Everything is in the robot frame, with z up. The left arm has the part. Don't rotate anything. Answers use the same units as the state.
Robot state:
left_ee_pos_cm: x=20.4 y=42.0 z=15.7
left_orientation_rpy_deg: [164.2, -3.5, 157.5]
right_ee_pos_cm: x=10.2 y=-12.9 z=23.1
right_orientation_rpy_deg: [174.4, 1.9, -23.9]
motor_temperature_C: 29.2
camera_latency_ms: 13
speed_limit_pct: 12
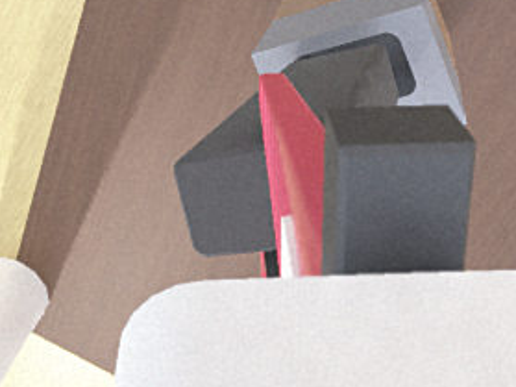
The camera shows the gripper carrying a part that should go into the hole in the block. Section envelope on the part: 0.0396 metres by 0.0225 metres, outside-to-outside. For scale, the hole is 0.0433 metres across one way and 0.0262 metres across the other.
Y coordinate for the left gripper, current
42.0
